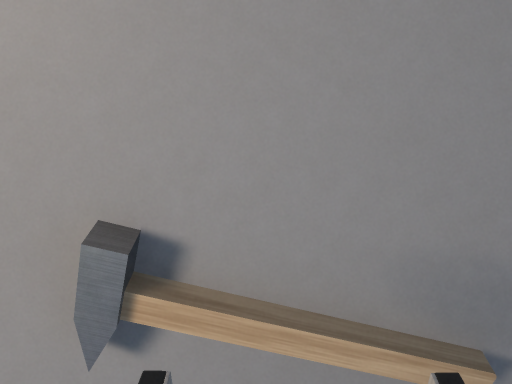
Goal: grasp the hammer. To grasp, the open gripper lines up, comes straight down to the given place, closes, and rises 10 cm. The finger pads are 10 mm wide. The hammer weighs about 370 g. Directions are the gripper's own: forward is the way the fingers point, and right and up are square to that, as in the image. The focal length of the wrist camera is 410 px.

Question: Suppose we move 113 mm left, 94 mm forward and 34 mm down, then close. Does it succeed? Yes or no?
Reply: Yes

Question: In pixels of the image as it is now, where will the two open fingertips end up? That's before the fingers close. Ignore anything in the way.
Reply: (10, 277) and (149, 277)

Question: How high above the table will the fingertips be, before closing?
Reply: 13 mm
